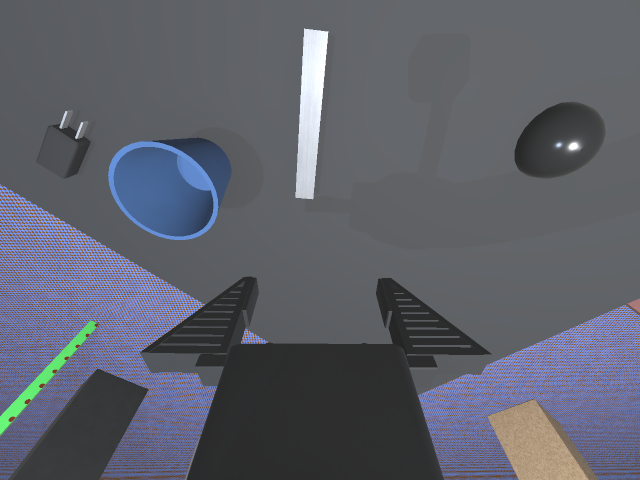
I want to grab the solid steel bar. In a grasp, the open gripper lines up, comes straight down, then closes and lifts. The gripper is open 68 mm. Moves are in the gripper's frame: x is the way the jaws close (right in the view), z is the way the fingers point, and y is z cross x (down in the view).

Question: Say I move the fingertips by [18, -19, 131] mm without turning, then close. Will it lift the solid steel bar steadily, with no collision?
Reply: No

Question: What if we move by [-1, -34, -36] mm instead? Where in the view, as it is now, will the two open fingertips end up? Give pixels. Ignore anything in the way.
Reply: [226, 280] and [403, 281]

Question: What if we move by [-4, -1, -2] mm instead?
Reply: [249, 286] and [371, 287]
